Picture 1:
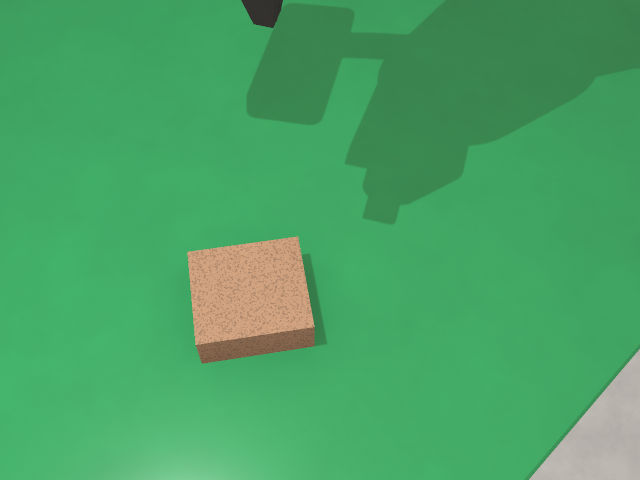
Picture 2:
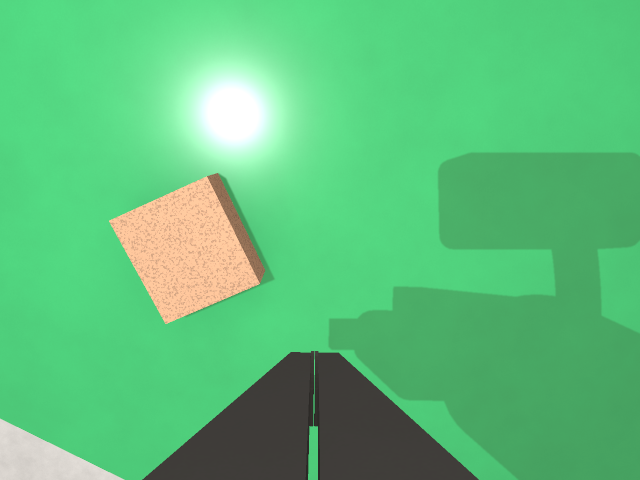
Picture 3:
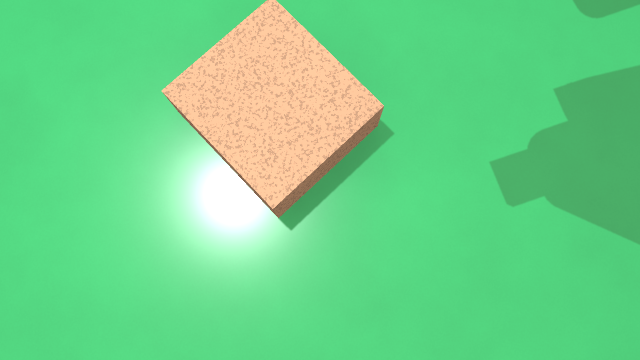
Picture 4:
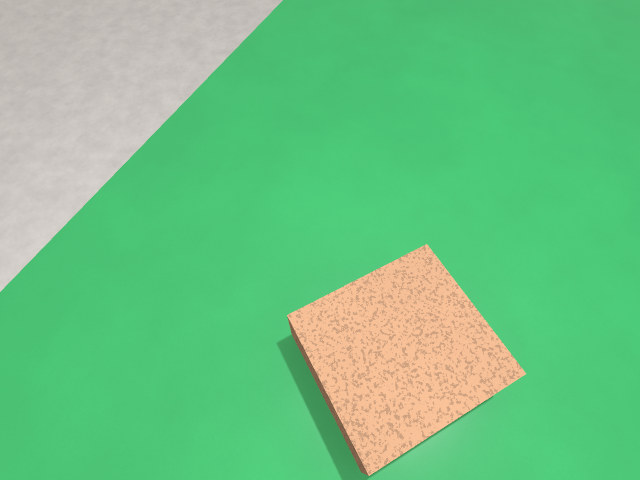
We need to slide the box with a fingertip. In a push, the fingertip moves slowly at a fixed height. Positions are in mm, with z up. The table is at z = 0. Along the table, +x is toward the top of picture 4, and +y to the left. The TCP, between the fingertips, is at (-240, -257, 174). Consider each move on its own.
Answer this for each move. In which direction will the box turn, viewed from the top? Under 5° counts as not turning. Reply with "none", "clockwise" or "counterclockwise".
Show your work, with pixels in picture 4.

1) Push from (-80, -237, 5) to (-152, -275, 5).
Center of mass: (396, 351)
Path: (358, 205) to (448, 332)
Looking along the push, its line passes 29 mm left of the center of mass.
Pushing on the left turns it clockwise.
Answer: clockwise

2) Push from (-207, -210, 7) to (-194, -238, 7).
Center of mass: (396, 351)
Path: (308, 470) to (376, 433)
Looking along the push, its line passes 24 mm right of the center of mass.
Pushing on the right turns it counterclockwise.
Answer: counterclockwise

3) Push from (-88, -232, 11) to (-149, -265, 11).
Center of mass: (396, 351)
Path: (352, 212) to (428, 322)
Looking along the push, its line passes 21 mm left of the center of mass.
Pushing on the left turns it clockwise.
Answer: clockwise

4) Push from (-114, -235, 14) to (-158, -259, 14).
Center of mass: (396, 351)
Path: (361, 251) to (420, 341)
Looking along the push, its line passes 12 mm left of the center of mass.
Pushing on the left turns it clockwise.
Answer: clockwise

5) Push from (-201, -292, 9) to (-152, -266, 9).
Center of mass: (396, 351)
Path: (515, 452) to (432, 330)
Looking along the push, its line passes 21 mm right of the center of mass.
Pushing on the right turns it counterclockwise.
Answer: counterclockwise

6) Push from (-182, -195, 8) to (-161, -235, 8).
Center of mass: (396, 351)
Path: (272, 402) to (363, 351)
Looking along the push, its line passes 8 mm left of the center of mass.
Pushing on the left turns it clockwise.
Answer: clockwise
